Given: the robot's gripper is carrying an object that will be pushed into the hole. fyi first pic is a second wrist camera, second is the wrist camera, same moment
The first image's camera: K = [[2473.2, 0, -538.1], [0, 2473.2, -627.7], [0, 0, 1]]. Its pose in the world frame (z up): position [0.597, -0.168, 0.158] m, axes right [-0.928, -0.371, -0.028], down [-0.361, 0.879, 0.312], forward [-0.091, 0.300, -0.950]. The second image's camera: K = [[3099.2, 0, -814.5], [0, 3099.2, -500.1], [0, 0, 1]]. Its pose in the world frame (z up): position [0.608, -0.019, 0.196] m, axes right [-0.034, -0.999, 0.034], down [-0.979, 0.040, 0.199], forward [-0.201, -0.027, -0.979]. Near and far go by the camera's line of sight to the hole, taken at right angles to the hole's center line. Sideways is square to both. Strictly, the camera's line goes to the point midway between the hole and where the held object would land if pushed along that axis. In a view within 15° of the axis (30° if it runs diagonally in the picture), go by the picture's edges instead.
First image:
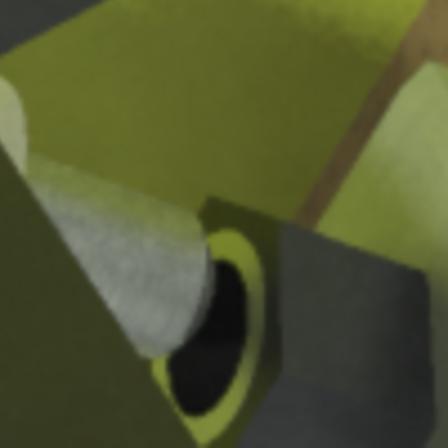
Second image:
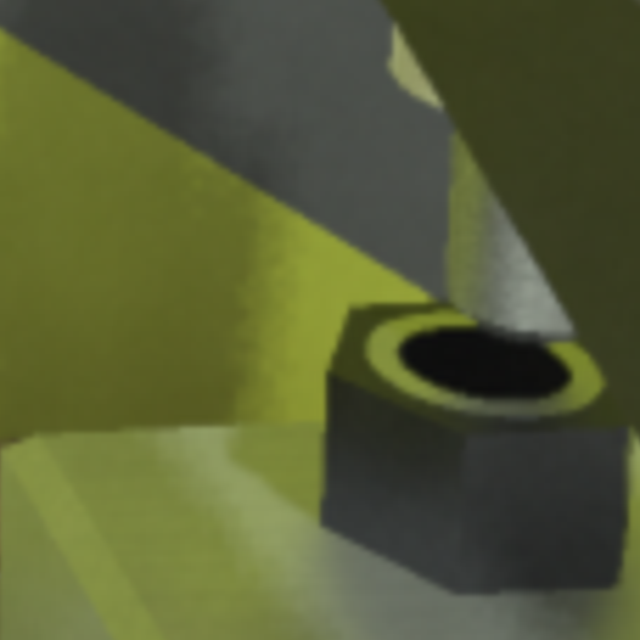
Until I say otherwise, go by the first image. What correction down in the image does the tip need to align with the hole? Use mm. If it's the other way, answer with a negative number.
2
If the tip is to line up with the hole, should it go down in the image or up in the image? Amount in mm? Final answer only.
2 mm down
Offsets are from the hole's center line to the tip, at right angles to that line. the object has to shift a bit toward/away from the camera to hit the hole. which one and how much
away, 1 mm
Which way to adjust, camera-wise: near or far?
Far.
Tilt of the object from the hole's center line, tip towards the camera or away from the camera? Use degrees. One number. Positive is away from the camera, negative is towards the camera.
0
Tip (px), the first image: (187, 290)
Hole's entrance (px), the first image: (207, 337)
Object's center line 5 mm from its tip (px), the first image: (107, 261)
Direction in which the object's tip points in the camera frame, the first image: [0.93, 0.36, 0.09]
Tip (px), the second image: (525, 319)
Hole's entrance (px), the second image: (483, 363)
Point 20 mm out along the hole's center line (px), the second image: (502, 20)
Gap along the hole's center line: 2 mm
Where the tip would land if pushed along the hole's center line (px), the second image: (523, 360)
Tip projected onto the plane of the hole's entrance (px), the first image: (225, 304)
